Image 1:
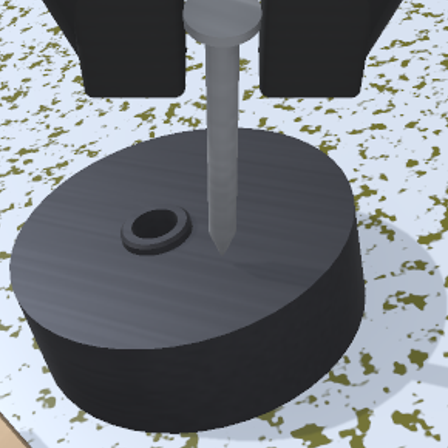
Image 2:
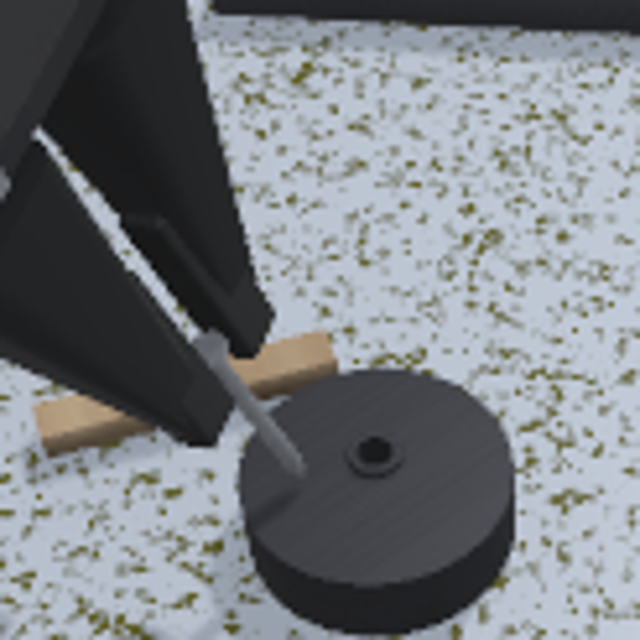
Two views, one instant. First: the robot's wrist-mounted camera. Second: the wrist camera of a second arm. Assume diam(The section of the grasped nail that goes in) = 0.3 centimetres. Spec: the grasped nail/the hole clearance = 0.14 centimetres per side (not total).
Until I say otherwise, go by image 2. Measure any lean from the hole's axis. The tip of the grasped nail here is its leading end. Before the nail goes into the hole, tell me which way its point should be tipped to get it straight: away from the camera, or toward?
Toward
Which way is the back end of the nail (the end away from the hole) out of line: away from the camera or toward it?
Toward it
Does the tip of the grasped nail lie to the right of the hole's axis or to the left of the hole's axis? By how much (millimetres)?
11.1 mm left
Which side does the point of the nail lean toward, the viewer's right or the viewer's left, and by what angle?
The viewer's right, 18°
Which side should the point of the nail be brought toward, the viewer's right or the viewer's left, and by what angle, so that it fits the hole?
The viewer's left, 18°
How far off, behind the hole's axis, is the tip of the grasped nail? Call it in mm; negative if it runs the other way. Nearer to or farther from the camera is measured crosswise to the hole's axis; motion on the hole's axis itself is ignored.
-3.4
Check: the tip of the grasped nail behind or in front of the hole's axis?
In front
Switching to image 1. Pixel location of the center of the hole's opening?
(154, 223)
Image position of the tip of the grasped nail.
(222, 254)
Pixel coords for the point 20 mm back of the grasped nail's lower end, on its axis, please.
(222, 129)
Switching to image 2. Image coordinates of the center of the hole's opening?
(374, 451)
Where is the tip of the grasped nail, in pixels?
(305, 477)
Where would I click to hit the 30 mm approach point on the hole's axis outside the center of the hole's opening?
(359, 317)
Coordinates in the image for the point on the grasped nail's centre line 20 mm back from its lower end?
(248, 405)
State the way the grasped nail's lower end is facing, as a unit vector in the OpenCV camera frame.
[0.35, 0.49, 0.80]
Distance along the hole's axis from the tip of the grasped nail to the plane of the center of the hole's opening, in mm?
0.2 mm
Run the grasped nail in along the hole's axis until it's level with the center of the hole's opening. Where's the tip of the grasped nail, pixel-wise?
(305, 478)
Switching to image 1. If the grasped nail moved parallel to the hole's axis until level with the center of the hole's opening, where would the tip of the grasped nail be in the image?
(222, 255)
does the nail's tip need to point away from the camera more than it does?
no
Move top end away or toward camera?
away
